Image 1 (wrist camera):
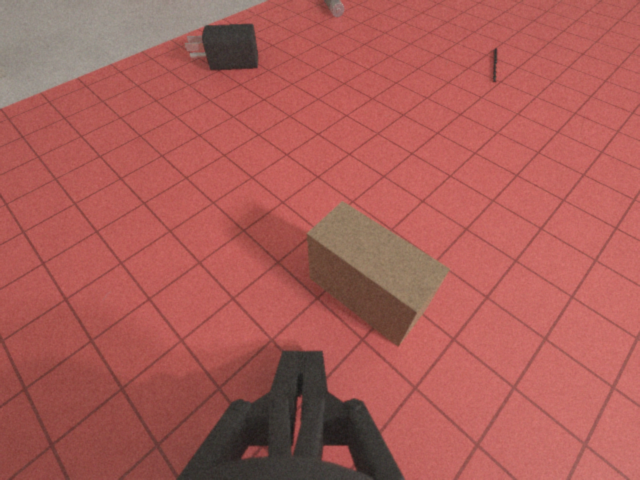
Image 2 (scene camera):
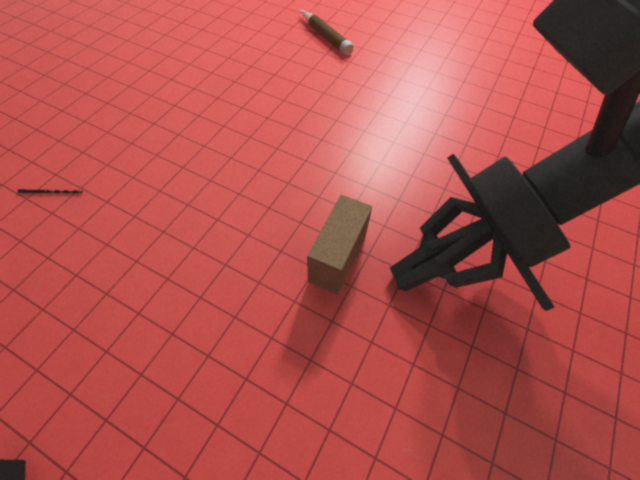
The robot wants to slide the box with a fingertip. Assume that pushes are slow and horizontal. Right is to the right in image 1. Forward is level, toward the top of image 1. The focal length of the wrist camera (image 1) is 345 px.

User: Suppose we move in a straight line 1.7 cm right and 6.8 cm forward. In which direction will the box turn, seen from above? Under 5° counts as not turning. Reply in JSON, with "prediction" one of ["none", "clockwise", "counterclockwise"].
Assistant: {"prediction": "clockwise"}
